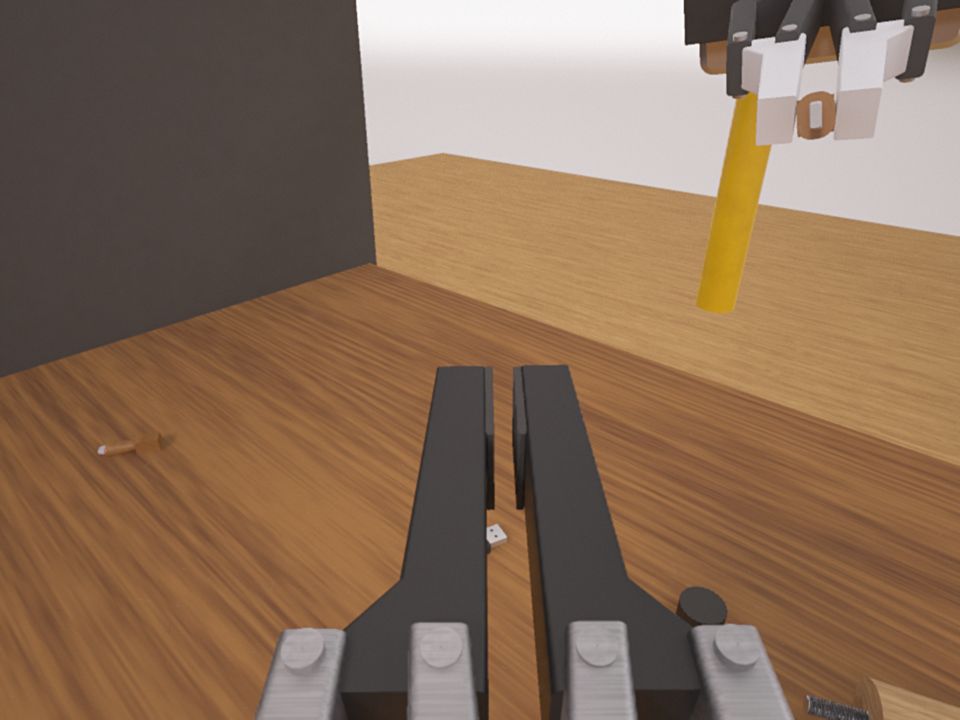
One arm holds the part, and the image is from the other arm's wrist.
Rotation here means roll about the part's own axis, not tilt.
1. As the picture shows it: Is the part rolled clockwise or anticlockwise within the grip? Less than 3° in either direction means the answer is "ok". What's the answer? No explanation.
Anticlockwise

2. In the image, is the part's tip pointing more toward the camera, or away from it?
Toward

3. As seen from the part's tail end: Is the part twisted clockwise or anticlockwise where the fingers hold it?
Clockwise

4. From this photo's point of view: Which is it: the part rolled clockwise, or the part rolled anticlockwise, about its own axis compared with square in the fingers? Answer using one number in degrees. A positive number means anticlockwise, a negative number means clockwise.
+6

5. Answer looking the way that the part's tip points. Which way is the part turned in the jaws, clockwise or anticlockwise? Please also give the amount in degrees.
6° clockwise
